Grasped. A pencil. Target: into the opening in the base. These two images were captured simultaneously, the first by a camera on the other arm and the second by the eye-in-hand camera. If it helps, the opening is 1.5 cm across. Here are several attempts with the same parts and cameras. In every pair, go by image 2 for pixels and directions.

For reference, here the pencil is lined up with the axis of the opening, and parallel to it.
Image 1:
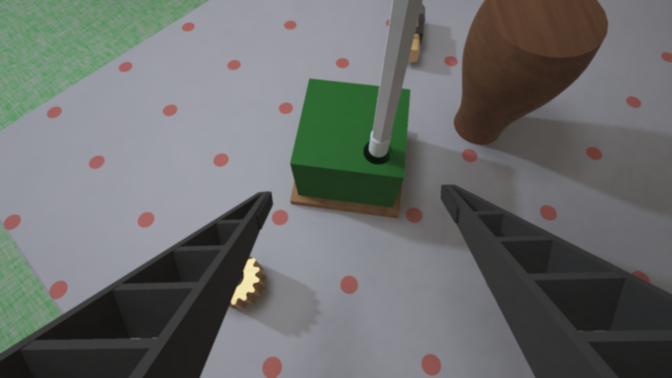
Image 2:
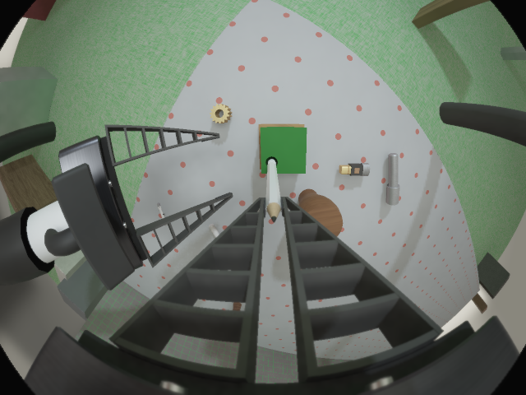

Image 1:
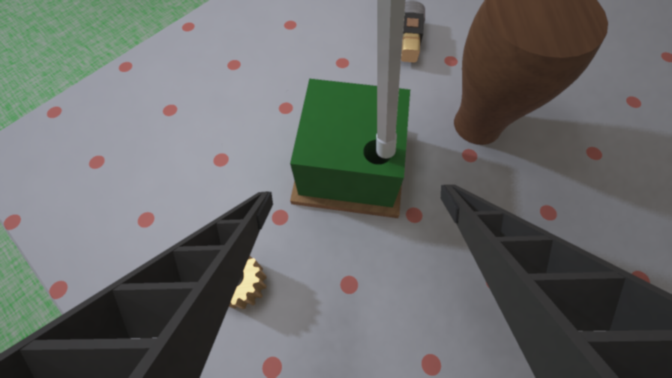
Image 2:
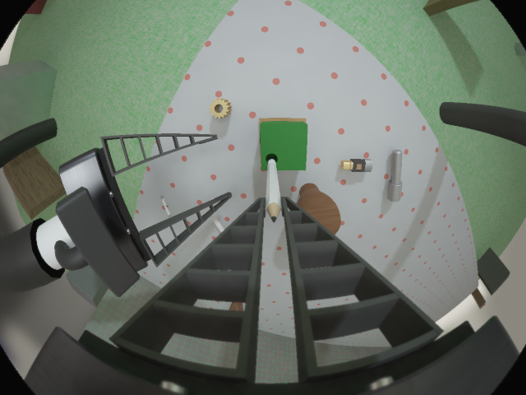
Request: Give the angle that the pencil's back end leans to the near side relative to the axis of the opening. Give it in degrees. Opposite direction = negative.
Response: +6
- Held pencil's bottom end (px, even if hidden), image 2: (271, 162)
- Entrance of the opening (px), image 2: (271, 159)
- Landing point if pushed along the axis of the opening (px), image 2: (271, 162)
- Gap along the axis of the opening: 1.5 mm
